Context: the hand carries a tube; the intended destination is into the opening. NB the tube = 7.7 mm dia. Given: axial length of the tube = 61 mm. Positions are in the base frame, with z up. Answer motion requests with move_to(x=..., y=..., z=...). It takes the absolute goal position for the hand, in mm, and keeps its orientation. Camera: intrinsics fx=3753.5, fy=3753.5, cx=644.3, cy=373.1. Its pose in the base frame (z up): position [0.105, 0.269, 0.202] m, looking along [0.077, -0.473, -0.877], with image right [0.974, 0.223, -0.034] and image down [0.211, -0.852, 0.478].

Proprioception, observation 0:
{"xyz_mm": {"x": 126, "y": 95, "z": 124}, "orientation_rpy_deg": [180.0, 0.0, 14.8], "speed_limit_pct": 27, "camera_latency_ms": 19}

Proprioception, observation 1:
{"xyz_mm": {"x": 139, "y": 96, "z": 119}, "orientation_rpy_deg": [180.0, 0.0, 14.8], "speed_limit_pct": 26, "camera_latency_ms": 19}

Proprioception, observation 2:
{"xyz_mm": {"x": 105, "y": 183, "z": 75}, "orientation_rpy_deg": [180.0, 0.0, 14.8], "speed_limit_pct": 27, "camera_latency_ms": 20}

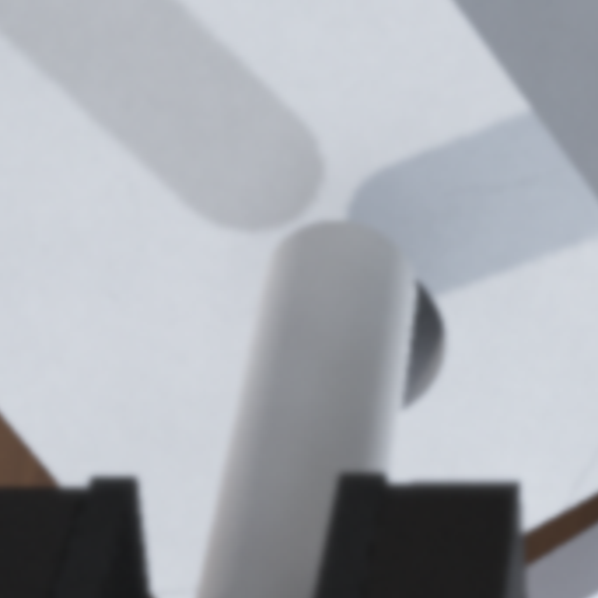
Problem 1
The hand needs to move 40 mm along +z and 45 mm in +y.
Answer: move_to(x=105, y=228, z=115)
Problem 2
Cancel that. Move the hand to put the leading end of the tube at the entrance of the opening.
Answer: move_to(x=106, y=178, z=72)
